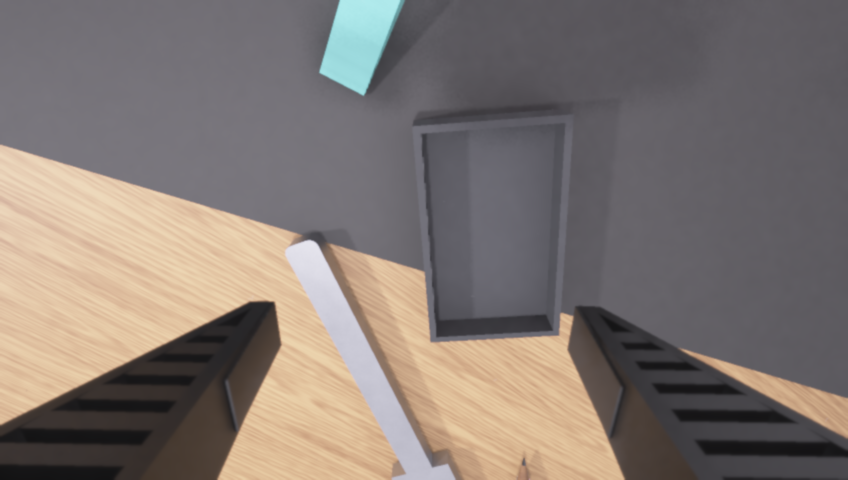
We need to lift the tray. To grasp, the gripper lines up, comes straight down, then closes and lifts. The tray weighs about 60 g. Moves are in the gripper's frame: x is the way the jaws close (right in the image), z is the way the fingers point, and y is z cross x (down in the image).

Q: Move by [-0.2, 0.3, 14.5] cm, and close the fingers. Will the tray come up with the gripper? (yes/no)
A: yes

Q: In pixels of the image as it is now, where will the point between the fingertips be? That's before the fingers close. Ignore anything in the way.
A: [422, 175]

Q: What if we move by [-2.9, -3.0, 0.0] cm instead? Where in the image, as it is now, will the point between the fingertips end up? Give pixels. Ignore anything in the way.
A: [289, 206]

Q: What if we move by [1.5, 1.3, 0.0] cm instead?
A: [482, 370]

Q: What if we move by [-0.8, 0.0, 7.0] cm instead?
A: [405, 218]

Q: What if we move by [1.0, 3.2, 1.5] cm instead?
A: [455, 383]

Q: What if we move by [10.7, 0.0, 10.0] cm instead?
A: [661, 199]

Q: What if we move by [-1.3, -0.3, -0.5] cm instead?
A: [366, 327]

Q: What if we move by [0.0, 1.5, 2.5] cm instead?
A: [424, 318]

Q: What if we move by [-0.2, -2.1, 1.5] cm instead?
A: [418, 221]
